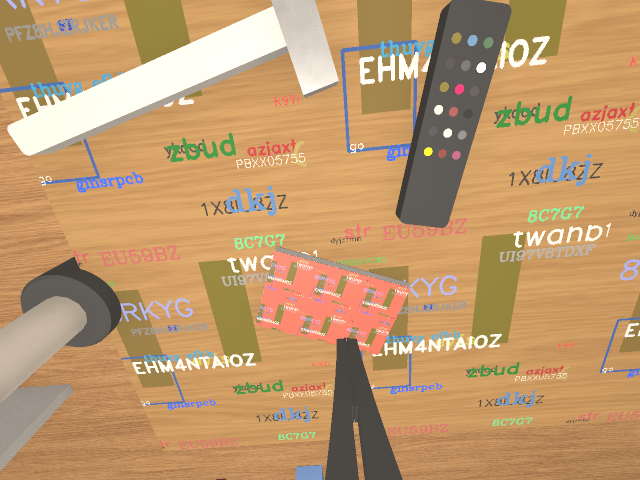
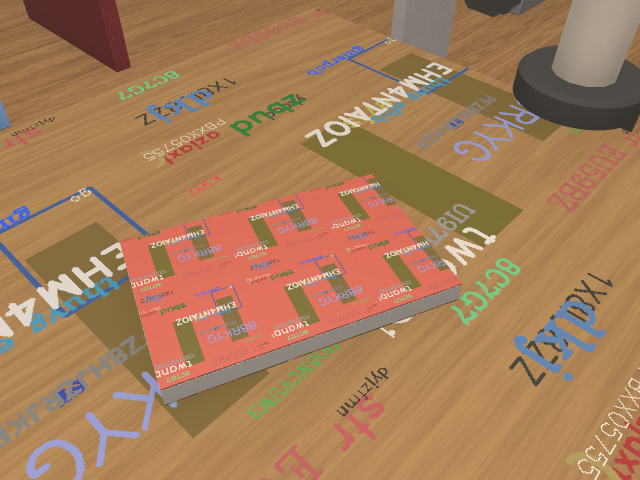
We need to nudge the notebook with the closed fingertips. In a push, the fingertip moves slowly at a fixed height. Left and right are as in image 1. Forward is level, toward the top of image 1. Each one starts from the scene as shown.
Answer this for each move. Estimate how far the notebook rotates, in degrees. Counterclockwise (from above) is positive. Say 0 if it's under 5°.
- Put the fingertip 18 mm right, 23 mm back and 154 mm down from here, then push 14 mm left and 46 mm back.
0
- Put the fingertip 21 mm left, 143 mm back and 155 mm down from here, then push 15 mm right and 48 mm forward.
0
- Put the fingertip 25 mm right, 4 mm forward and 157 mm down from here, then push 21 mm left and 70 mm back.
0
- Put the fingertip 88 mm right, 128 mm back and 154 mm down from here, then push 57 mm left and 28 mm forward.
0
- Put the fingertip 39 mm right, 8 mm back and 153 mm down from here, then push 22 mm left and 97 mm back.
-32
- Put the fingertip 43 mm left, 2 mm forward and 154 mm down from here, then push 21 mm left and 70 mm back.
27
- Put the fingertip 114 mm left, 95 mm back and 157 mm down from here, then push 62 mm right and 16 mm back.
13
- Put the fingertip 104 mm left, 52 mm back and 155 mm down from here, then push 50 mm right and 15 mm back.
0
